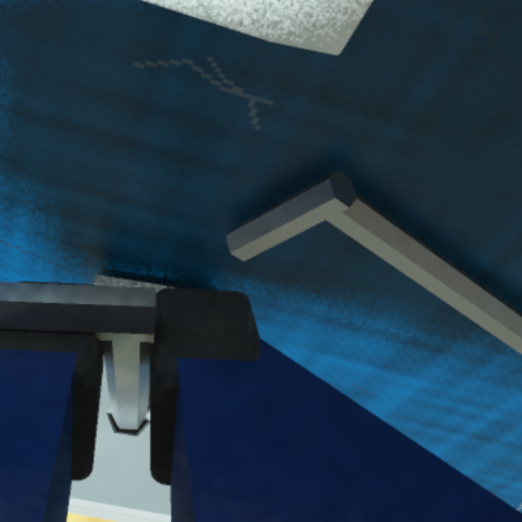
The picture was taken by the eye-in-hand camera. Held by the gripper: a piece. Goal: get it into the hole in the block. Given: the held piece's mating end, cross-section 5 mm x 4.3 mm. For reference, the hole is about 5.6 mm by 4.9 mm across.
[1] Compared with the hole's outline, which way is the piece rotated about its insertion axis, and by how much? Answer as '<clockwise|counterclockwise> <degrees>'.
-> counterclockwise 8
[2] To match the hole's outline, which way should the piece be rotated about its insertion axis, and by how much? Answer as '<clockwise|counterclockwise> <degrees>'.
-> clockwise 8
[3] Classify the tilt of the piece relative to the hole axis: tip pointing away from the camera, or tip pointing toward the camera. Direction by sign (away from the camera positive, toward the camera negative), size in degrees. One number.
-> 12
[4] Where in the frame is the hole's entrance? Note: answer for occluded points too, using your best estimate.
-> (129, 415)
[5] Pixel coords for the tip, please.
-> (129, 414)
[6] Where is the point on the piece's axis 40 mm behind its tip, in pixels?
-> (127, 332)
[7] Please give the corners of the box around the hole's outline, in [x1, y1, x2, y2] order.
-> [110, 398, 148, 433]
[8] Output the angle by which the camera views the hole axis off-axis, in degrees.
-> 23°
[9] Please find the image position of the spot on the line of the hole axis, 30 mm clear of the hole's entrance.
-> (133, 308)
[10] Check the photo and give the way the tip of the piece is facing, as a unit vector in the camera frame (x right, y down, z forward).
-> [-0.01, 0.29, 0.96]
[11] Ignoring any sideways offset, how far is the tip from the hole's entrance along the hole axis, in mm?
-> 1 mm
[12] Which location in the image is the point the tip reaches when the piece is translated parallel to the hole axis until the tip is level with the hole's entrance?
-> (129, 415)
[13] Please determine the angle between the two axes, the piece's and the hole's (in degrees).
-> 12°
